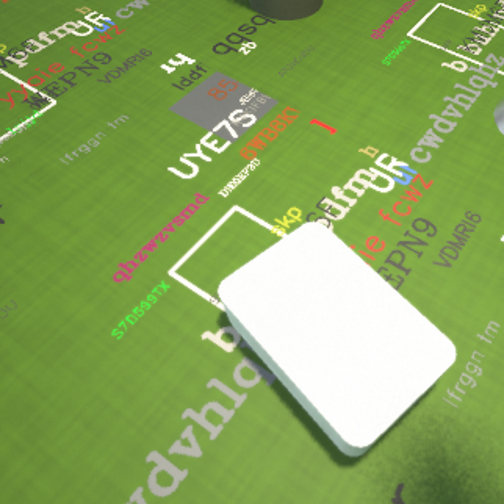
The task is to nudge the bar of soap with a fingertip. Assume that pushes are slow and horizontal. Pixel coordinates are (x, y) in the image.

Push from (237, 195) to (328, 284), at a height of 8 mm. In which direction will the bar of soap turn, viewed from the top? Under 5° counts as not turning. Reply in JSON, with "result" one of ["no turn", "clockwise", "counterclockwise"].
{"result": "clockwise"}
